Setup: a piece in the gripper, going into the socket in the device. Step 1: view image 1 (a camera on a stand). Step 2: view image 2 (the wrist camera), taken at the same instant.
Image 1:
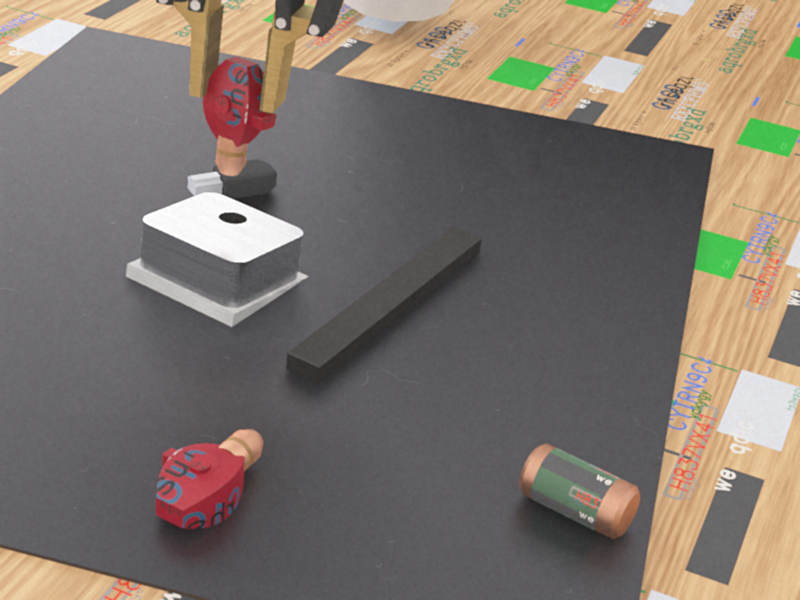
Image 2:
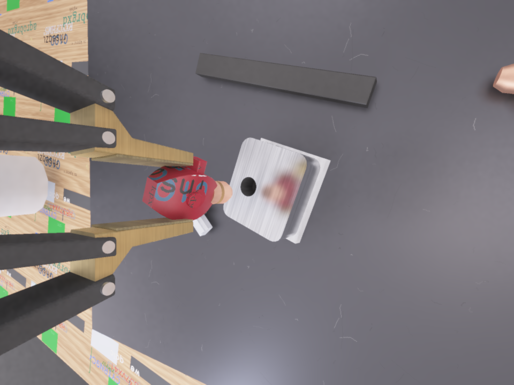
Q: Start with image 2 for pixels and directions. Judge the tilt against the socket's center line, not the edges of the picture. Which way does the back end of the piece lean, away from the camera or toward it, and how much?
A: Away from the camera, 2.0 degrees.
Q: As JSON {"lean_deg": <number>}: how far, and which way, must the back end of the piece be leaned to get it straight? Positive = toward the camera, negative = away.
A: {"lean_deg": 2.0}
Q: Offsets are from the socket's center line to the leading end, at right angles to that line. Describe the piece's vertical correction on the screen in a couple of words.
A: Move it up
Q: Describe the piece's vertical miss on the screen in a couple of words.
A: Too far down
